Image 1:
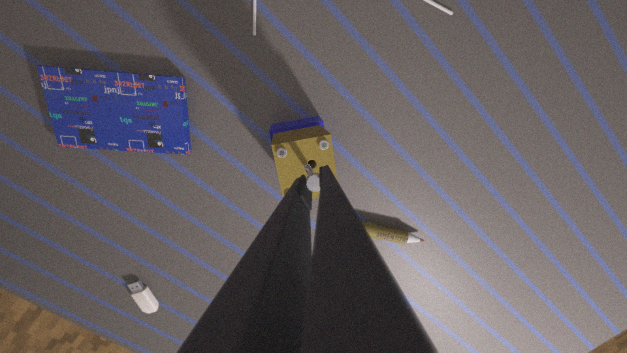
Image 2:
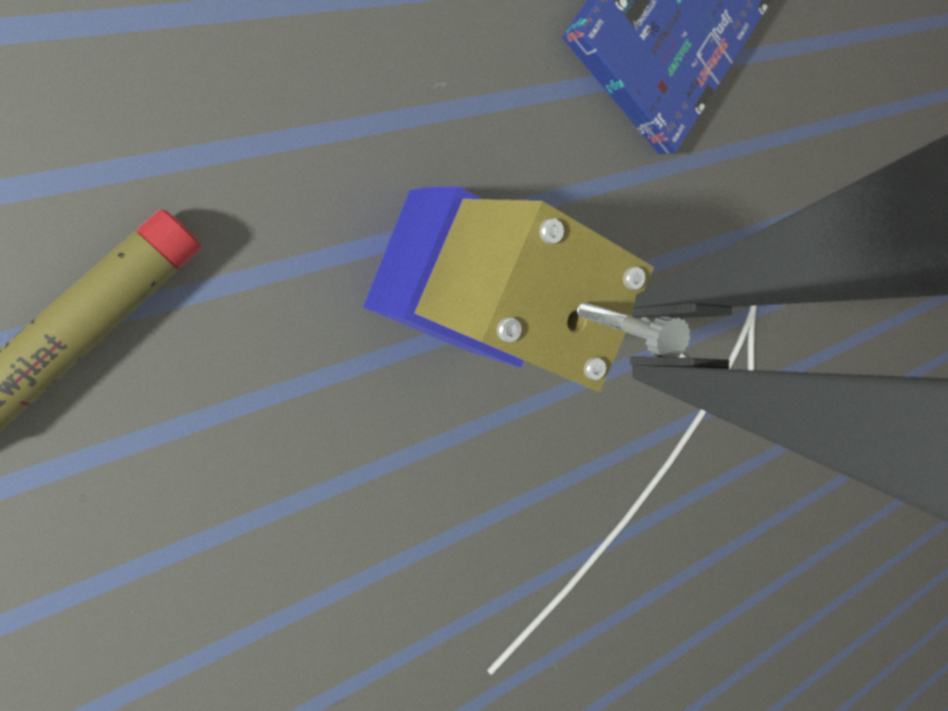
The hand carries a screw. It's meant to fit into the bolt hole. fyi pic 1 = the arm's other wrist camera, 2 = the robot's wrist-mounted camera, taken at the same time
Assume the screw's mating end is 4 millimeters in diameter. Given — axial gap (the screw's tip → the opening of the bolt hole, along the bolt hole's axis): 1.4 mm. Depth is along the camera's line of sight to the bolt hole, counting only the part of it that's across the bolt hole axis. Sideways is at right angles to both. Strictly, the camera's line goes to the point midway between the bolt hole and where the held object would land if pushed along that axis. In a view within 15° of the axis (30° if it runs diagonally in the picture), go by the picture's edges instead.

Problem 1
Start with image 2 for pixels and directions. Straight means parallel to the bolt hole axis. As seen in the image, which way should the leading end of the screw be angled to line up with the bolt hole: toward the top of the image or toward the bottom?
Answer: bottom
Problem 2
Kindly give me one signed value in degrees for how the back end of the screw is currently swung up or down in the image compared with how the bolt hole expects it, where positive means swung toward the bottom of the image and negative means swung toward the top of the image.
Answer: +2°
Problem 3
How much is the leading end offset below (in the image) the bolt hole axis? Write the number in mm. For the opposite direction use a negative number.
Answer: -3
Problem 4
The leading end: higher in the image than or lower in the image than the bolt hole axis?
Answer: higher
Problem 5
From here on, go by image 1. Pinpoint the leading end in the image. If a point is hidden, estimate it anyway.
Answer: (307, 166)
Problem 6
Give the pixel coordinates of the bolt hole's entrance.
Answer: (311, 164)
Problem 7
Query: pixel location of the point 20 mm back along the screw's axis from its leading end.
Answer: (311, 175)
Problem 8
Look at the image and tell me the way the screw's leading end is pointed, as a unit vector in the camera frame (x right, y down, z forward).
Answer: [-0.15, -0.29, 0.94]
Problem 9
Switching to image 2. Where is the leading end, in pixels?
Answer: (583, 309)
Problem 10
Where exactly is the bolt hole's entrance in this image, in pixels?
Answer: (577, 321)
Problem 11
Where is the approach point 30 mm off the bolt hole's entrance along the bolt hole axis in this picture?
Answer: (654, 343)
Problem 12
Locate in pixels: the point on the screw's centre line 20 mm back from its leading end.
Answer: (633, 326)
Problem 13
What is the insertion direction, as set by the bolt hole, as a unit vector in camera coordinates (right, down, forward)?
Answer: [-0.45, -0.21, 0.87]
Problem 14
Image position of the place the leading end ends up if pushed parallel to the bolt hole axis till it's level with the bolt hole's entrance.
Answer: (580, 309)
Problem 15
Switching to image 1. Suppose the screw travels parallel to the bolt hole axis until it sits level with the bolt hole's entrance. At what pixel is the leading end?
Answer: (307, 165)
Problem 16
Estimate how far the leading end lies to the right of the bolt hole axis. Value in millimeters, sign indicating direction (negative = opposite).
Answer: -3
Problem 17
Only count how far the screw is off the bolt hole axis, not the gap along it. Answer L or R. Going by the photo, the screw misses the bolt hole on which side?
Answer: L
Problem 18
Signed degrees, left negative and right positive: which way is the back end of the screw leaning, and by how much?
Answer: +2°
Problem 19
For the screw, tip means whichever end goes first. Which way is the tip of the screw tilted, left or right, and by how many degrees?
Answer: Left, 2 degrees
